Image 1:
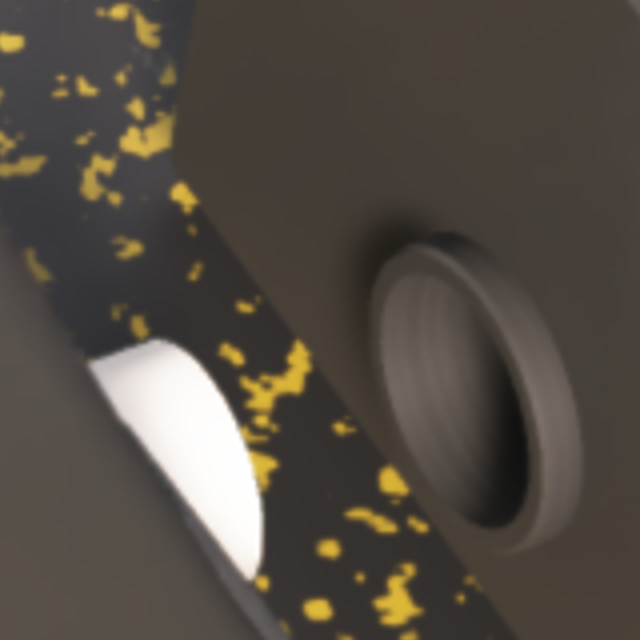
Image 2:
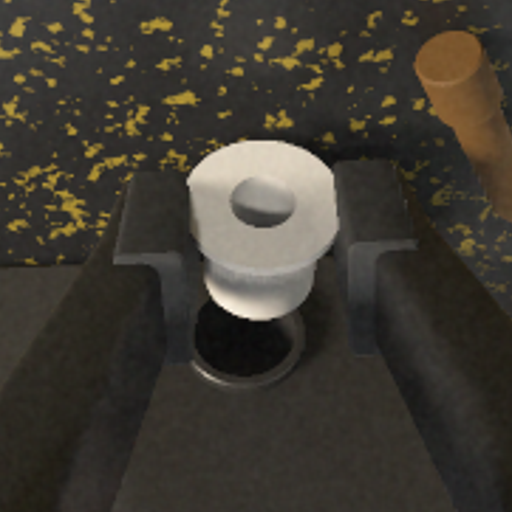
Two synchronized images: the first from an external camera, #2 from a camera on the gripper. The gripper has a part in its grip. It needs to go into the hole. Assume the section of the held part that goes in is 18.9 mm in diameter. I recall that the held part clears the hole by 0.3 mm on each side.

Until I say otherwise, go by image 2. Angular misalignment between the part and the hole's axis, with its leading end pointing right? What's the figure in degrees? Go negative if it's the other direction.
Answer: -1
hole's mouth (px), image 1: (454, 401)
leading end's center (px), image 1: (193, 467)
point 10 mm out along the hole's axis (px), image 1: (336, 447)
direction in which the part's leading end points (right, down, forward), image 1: [0.90, -0.34, 0.28]
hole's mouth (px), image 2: (243, 331)
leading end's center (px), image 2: (259, 272)
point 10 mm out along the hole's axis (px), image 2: (243, 303)
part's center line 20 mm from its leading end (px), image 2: (262, 203)
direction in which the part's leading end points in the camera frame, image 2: [-0.03, 0.56, 0.83]
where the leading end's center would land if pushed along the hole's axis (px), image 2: (258, 331)
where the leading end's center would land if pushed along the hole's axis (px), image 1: (434, 373)
